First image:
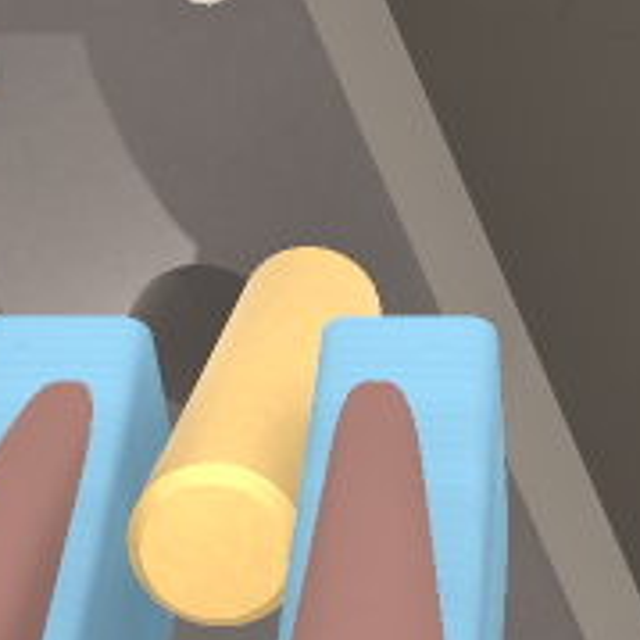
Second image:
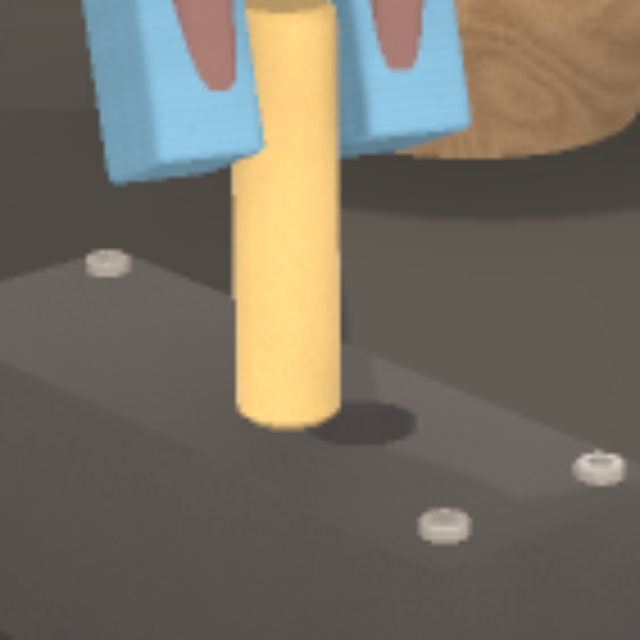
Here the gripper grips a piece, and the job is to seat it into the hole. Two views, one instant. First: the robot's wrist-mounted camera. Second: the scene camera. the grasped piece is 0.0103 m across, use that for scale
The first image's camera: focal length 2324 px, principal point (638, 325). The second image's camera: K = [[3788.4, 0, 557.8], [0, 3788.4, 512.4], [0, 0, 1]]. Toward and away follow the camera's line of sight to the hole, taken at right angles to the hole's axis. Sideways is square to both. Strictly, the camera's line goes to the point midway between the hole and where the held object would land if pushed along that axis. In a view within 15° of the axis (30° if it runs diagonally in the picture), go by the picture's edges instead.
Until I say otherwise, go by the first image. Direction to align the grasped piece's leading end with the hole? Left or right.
left
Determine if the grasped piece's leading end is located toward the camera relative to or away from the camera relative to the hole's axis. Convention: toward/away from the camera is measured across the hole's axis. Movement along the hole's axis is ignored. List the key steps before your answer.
The first image: tip at (312, 309), hole at (204, 338)
The second image: tip at (289, 412), hole at (361, 423)
Let g be the gap along the axis, d the offset away from the first image's camera, and s the offset to the right in the first image
s ≈ 6.4 mm
In the first image it looks -5.5 mm out along the axis: 0.38 g + 0.92 d - 0.04 s = -5.5
In the second image it looks 1.1 mm out along the axis: 0.92 g + 0.38 d + 0.04 s = 1.1
Solving: g = 3.9 mm, d = -7.3 mm
Answer: toward
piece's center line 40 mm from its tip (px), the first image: (221, 533)
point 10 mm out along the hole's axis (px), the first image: (179, 384)
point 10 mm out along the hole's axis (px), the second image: (360, 331)
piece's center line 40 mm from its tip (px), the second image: (283, 26)
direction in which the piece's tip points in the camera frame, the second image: [-0.01, 0.91, 0.40]
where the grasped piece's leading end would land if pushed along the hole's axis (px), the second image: (289, 448)
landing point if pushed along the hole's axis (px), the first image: (319, 292)
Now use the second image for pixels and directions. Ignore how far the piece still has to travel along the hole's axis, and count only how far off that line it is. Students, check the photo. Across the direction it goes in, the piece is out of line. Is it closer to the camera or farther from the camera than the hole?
Closer
